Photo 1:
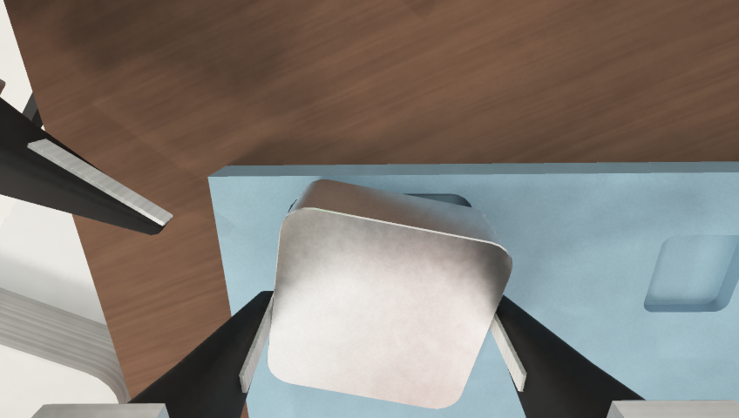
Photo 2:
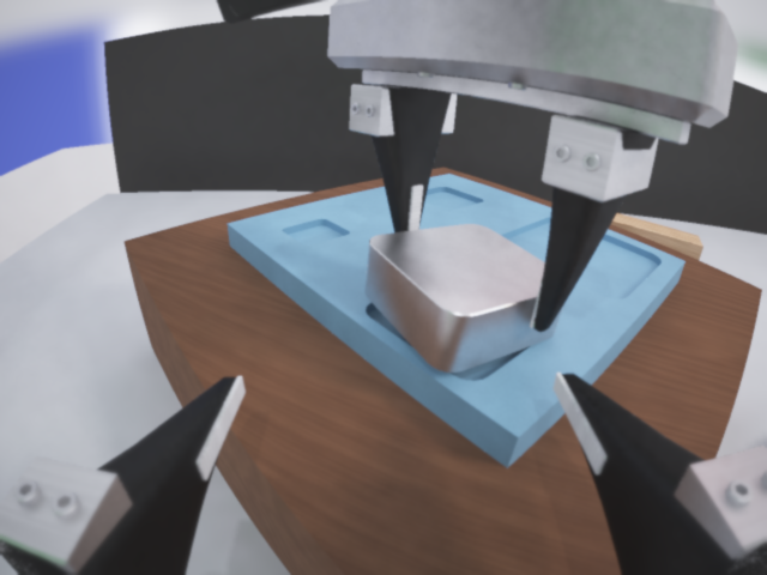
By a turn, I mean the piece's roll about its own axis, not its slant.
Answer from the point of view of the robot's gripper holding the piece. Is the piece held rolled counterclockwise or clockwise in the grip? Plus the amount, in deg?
Clockwise, 11°
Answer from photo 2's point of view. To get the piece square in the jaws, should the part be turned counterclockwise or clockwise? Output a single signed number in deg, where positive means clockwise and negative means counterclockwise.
-11
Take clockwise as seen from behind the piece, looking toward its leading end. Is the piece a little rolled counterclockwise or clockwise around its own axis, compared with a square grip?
Clockwise
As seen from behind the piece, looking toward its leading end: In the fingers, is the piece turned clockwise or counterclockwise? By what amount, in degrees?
Clockwise, 11°
